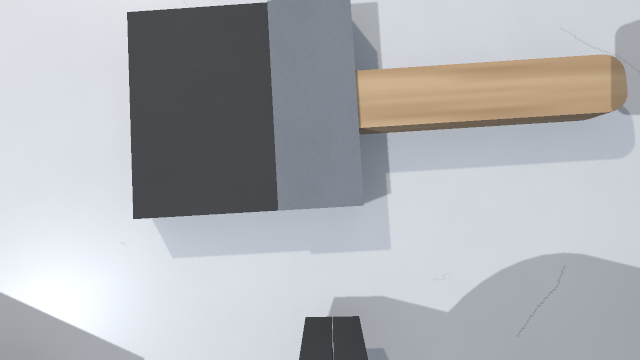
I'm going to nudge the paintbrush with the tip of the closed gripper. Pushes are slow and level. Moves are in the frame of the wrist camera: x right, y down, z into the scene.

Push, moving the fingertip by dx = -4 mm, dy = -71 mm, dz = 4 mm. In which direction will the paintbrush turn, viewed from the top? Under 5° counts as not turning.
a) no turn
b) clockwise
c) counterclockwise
a

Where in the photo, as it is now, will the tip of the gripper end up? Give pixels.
[318, 108]

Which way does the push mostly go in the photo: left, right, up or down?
up

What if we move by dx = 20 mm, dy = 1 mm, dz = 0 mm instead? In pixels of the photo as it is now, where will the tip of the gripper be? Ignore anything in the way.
[397, 338]
